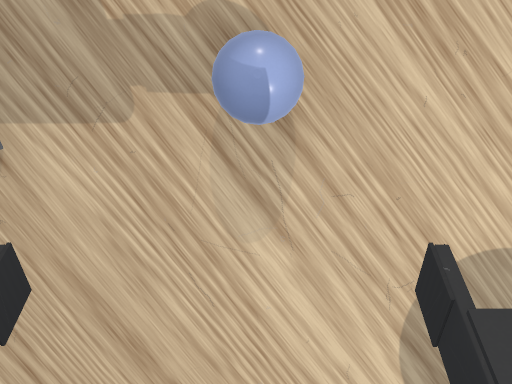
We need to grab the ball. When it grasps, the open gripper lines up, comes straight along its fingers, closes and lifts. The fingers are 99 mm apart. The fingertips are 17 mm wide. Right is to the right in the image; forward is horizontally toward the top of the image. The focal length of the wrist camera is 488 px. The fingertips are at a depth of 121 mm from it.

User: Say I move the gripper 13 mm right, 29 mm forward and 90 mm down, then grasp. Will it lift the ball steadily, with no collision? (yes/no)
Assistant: no
